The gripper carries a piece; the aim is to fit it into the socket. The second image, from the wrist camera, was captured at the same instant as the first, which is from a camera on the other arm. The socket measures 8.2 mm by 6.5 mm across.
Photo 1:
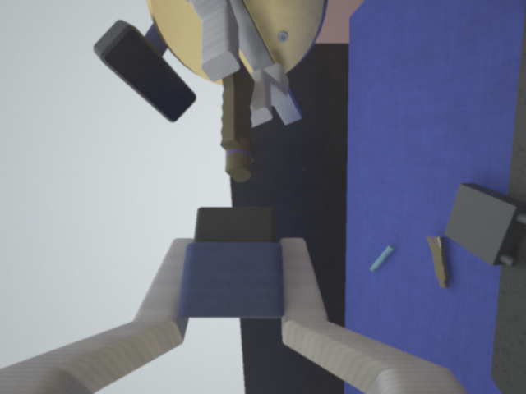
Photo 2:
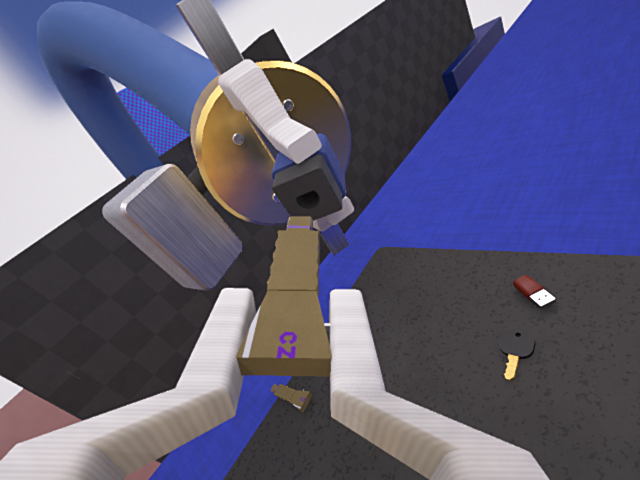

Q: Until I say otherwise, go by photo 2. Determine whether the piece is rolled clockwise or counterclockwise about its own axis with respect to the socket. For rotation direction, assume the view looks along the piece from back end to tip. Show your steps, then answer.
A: Across its tip, its midline runs from (288, 222) to (313, 222)
Matched to the socket, that would run from (289, 226) to (311, 217)
So it's rolled about 27° clockwise
Answer: clockwise
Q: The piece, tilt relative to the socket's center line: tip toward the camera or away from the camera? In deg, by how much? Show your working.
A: If it were straight, the piece would be seen about 38° from end-on
It's seen about 34° from end-on
Its back end leans 38 - 34 = 4° toward the camera, so its tip points away from the camera
Answer: 4° away
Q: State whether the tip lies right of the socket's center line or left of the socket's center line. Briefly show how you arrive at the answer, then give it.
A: Tip at (300, 222), socket at (307, 199)
Gap along the axis ≈ 13.2 mm
Pushed straight in, it lands at (303, 199)
Its miss has a component of 4.4 px left
Scale that way ≈ 2.91 px/mm
Offset = 4.4 / 2.91 = 1.5 mm
Answer: left
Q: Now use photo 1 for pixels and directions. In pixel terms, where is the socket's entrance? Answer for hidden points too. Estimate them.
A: (238, 220)
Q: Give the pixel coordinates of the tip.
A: (238, 175)
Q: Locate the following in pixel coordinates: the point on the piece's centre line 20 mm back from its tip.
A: (237, 124)
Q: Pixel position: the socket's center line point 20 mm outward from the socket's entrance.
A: (241, 158)
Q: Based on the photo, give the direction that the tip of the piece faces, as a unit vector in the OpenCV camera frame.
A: [0.05, 0.88, -0.48]
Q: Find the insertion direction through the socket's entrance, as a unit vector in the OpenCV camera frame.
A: [0.00, 0.90, -0.44]
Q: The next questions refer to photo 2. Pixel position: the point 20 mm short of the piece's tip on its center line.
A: (296, 264)
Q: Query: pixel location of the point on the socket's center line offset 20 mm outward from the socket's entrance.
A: (303, 236)
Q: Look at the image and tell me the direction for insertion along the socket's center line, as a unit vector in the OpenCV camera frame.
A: [0.03, -0.65, 0.76]
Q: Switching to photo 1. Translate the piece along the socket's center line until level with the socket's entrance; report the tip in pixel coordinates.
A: (235, 218)
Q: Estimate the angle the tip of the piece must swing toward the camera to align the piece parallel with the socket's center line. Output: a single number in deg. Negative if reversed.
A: -3
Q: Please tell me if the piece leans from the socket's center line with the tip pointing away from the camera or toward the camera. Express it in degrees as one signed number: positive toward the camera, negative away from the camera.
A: 3
